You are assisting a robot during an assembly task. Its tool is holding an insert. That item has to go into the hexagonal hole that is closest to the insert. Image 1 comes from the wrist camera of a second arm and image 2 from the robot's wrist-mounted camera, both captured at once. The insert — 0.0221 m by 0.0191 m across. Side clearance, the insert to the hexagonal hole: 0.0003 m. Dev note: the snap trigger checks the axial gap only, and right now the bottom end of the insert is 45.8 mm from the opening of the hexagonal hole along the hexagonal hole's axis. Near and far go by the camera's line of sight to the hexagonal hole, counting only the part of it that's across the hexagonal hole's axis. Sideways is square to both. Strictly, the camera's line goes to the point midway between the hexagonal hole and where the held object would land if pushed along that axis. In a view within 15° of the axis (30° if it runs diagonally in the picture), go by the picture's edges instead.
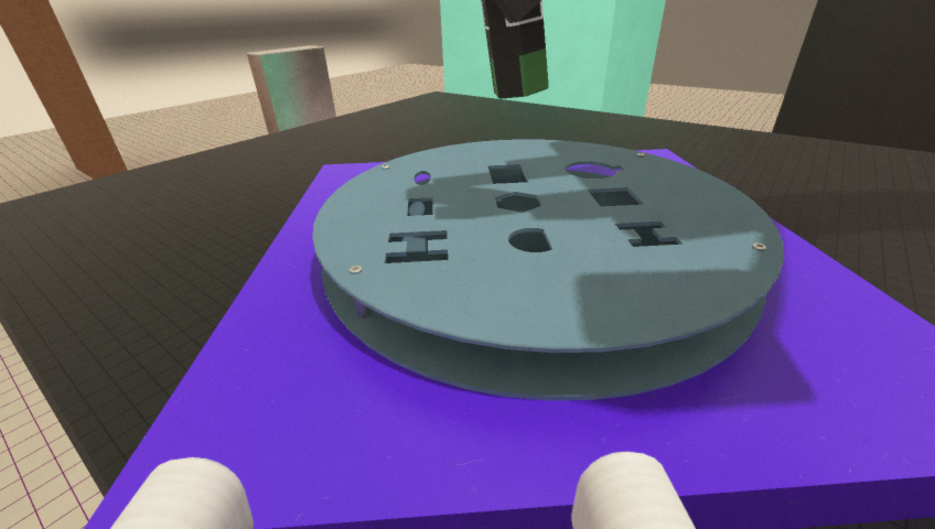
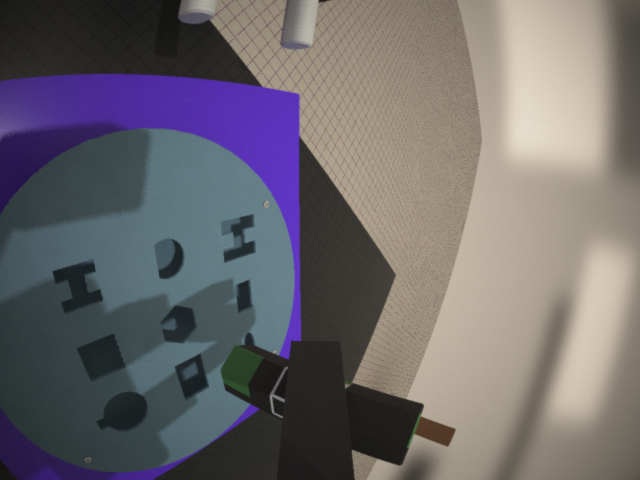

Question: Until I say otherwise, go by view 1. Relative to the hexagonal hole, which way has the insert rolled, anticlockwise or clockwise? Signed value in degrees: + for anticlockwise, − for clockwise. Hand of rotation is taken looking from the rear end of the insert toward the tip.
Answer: +2
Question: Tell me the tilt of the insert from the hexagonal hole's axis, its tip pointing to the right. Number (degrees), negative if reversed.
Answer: +9
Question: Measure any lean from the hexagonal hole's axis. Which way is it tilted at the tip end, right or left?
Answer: right
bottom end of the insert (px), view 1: (520, 91)
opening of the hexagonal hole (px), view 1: (518, 201)
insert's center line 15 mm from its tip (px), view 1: (516, 48)
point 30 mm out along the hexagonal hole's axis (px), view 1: (521, 132)
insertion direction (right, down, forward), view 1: [0.03, 0.85, 0.53]
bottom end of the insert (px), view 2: (237, 366)
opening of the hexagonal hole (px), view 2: (179, 325)
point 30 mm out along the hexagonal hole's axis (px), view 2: (213, 351)
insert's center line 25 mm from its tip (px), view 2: (290, 391)
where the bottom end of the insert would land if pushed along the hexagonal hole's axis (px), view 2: (180, 324)
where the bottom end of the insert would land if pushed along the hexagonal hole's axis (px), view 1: (516, 201)
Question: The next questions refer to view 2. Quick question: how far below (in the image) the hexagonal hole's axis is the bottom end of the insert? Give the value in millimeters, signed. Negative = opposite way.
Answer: -1
